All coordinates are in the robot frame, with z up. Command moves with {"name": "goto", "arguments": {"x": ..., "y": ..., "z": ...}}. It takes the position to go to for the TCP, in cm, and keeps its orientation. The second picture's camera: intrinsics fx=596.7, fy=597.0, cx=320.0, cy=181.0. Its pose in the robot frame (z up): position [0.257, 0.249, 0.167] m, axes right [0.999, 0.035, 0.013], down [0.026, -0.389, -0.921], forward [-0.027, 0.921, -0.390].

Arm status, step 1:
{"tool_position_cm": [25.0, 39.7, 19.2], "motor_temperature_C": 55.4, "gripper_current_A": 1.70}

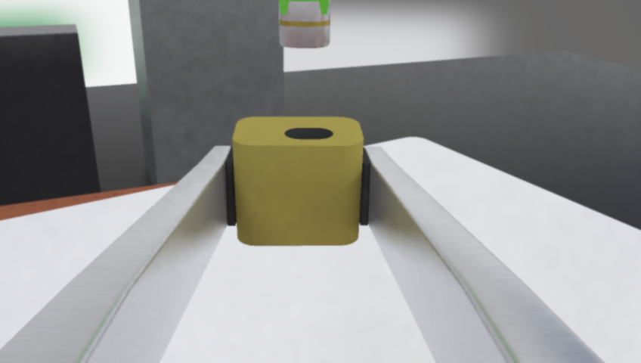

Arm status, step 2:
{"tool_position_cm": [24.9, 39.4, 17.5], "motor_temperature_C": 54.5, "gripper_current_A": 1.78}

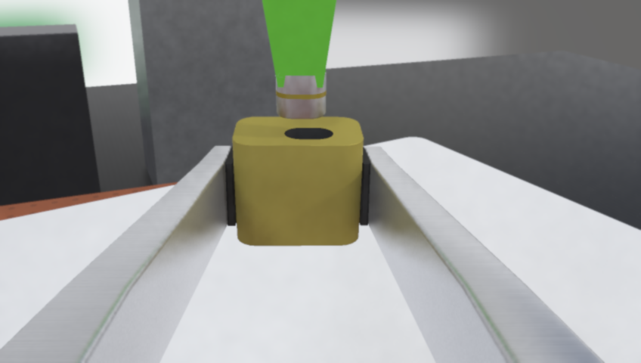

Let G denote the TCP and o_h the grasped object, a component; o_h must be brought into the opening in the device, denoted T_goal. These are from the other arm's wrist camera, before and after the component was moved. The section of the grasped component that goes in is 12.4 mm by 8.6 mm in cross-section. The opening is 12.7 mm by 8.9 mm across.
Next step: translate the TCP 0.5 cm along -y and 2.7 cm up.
{"name": "goto", "arguments": {"x": 24.9, "y": 38.9, "z": 20.2}}
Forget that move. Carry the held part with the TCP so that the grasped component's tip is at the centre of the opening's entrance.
{"name": "goto", "arguments": {"x": 25.1, "y": 39.5, "z": 16.9}}
